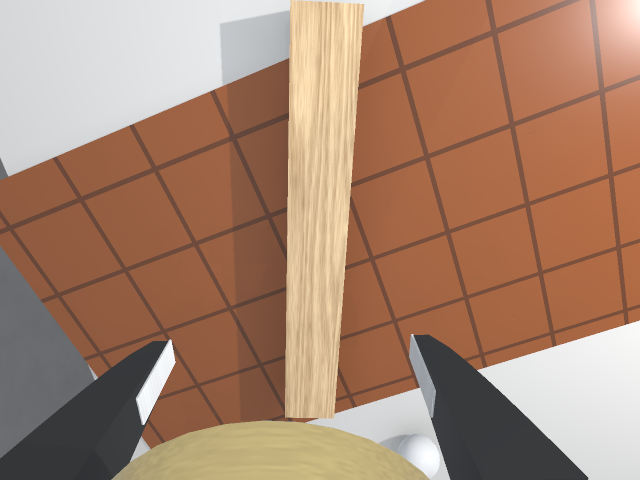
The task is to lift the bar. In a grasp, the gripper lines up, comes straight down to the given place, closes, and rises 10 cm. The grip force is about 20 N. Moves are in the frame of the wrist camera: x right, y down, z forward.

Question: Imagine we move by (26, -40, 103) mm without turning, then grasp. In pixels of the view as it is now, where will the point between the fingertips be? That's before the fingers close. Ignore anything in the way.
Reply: (343, 241)

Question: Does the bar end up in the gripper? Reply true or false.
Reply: true

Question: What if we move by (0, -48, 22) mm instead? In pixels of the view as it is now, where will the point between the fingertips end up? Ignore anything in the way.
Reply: (295, 222)

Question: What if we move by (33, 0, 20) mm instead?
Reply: (372, 335)

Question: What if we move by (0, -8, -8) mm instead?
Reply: (290, 330)

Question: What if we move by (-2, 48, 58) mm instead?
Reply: (295, 408)

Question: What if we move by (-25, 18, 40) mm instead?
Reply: (246, 361)

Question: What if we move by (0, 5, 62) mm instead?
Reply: (300, 326)

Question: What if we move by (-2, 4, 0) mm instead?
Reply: (287, 358)

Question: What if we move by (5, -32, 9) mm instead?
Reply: (306, 260)
